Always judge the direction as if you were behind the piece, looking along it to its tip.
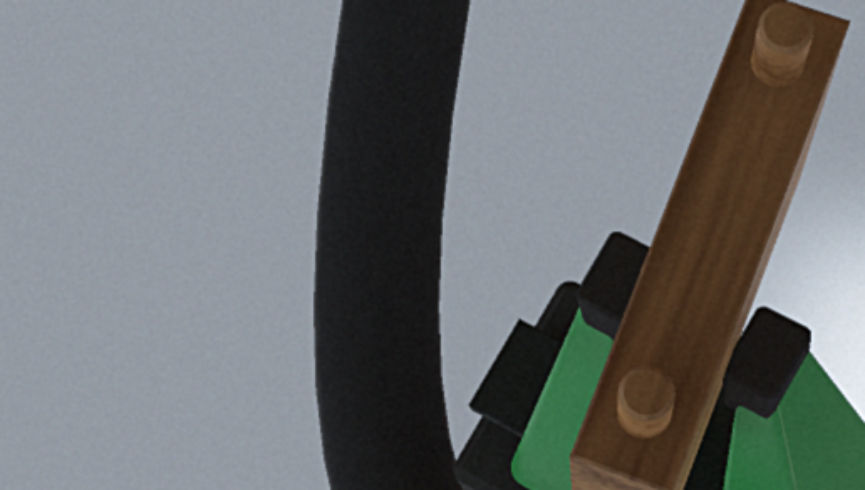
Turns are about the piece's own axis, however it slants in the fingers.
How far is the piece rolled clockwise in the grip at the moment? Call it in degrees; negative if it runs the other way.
9

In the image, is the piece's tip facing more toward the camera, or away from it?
Toward
